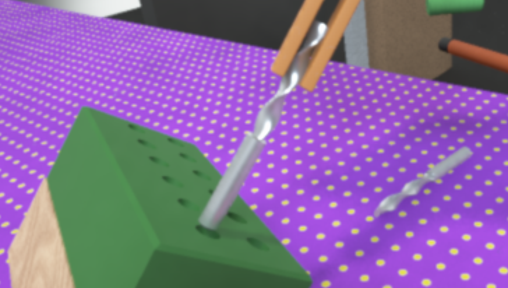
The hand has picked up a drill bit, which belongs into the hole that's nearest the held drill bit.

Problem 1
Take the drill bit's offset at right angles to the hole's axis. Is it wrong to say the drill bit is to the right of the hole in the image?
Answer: Yes
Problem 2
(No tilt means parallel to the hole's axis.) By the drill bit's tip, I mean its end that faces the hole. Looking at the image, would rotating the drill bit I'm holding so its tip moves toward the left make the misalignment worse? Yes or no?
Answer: Yes
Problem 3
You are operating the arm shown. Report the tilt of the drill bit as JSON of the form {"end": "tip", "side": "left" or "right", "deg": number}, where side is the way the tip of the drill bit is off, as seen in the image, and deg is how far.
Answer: {"end": "tip", "side": "left", "deg": 2}
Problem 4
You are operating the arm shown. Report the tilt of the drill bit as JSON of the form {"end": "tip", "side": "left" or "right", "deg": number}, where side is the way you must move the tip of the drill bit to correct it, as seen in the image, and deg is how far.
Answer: {"end": "tip", "side": "right", "deg": 2}
